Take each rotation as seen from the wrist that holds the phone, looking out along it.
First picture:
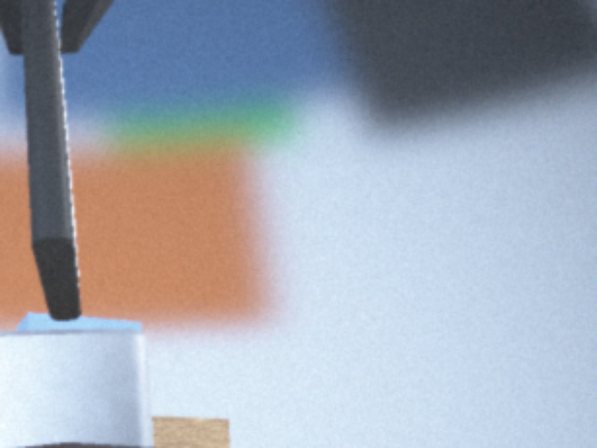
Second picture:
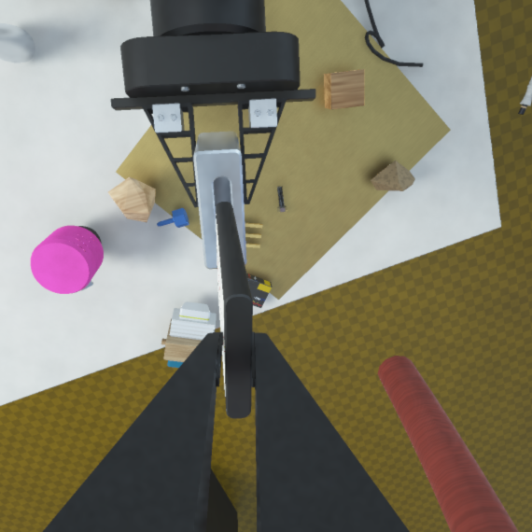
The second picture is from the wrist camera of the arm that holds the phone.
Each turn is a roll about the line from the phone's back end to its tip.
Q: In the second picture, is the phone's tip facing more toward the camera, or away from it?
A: away
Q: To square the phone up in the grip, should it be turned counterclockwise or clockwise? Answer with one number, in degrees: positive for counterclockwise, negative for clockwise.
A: 0
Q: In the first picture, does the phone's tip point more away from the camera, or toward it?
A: toward
